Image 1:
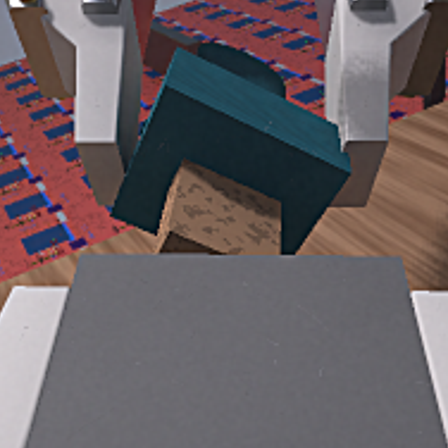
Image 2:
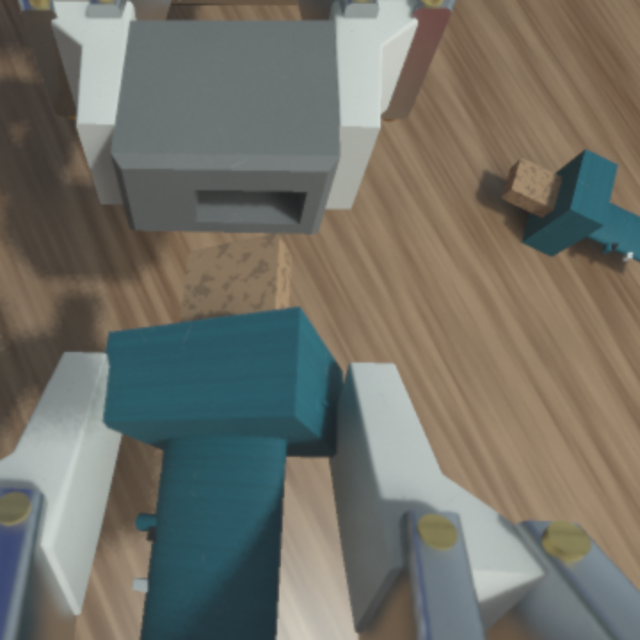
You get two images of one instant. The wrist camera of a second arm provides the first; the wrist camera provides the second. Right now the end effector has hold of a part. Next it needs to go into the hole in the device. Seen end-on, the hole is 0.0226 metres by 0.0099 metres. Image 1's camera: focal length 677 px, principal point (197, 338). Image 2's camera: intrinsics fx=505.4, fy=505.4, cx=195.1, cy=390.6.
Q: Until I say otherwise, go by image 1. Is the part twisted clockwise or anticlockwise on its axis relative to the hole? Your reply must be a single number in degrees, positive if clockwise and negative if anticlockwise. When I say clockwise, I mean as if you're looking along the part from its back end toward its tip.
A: -25
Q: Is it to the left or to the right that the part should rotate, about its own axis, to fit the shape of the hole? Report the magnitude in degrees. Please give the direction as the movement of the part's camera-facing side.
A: left, 25°
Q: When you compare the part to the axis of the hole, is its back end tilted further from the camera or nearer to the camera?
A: further
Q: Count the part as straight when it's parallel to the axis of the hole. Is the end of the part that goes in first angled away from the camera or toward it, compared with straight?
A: toward
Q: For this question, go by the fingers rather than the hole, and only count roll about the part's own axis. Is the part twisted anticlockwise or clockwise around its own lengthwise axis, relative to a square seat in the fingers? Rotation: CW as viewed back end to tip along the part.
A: anticlockwise
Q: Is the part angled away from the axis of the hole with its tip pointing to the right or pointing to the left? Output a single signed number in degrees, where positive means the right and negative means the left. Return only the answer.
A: -3
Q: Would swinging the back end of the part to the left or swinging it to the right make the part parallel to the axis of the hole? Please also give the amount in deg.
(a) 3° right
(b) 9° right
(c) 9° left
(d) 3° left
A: d
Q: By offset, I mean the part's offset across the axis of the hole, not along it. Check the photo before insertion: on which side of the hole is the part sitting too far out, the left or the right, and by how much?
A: The right, 2 mm
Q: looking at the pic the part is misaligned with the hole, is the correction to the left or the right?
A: to the left
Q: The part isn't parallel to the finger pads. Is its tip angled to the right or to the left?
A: left
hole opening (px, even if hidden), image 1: (201, 309)
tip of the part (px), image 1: (215, 268)
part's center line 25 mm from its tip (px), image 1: (226, 188)
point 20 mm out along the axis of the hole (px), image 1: (206, 230)
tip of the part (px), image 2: (239, 251)
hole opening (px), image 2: (249, 207)
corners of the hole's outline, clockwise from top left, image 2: (194, 189), (307, 191), (299, 224), (196, 222)
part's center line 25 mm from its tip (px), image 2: (229, 365)
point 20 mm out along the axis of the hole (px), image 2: (247, 290)
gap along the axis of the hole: 1.1 cm
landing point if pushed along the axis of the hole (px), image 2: (240, 209)
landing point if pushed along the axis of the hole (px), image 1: (212, 313)
